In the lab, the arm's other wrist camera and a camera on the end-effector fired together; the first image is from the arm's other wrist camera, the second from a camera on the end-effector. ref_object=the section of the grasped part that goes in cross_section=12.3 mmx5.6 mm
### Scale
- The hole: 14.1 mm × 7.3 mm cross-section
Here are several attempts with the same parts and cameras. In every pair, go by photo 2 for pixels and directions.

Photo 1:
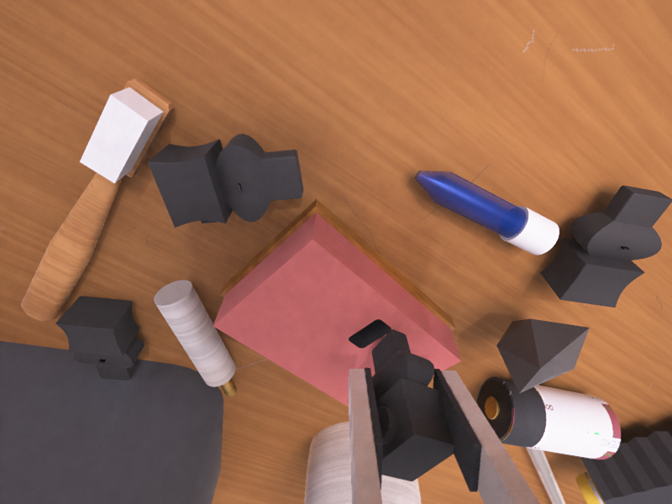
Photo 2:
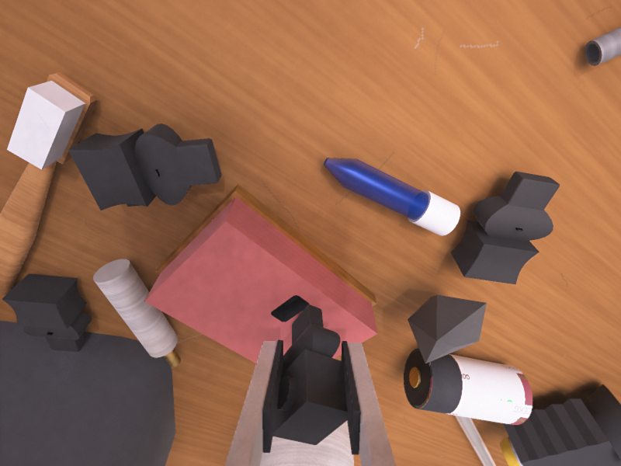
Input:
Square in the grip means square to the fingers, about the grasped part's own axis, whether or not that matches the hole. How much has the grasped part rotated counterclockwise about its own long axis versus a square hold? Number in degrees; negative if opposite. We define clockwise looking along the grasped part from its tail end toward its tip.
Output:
-30
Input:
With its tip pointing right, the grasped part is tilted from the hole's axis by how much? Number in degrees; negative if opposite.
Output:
-3
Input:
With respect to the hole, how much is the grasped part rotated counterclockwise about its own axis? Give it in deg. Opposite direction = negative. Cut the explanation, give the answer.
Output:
14
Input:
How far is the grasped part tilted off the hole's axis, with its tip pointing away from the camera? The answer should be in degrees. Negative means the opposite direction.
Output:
0
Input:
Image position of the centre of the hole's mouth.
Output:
(289, 309)
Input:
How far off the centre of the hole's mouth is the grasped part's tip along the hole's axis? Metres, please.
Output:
0.0025 m

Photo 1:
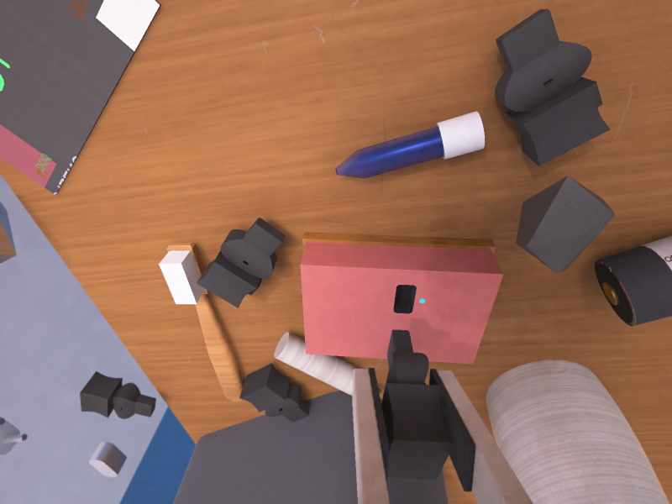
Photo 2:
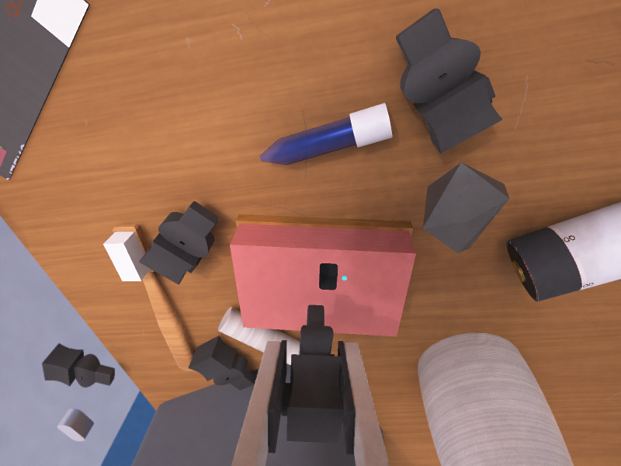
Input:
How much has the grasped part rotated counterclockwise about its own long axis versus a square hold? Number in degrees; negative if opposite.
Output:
-3
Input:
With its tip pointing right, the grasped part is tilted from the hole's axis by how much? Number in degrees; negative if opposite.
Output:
-3
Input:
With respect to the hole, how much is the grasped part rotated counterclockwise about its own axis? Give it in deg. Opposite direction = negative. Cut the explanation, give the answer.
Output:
-3
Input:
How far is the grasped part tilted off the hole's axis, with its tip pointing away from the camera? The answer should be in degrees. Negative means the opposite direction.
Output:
-2
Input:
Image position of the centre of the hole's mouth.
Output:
(328, 276)
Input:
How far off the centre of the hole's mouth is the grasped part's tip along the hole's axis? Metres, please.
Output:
0.0210 m

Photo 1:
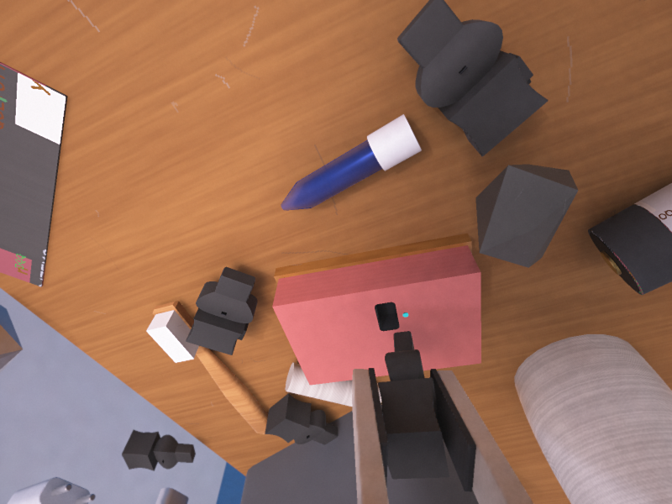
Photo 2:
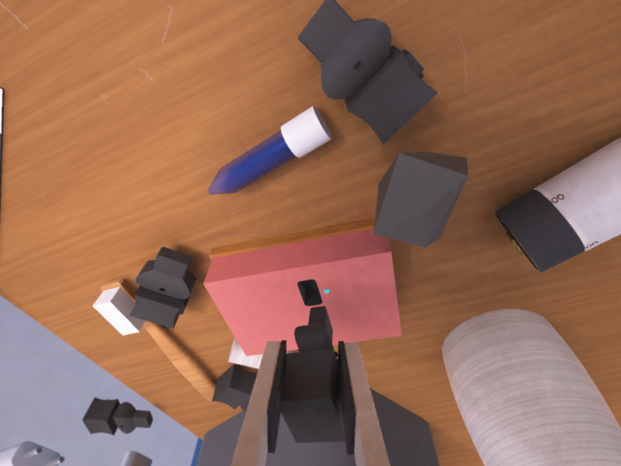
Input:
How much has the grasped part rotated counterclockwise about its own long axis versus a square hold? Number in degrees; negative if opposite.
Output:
15
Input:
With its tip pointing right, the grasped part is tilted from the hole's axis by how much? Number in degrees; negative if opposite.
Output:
5
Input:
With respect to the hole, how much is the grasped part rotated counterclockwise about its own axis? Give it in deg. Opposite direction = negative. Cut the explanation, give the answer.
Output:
1
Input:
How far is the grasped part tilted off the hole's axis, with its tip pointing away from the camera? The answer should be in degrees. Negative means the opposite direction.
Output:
4
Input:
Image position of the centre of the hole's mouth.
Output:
(310, 293)
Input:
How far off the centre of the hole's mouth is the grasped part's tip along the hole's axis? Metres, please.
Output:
0.0129 m
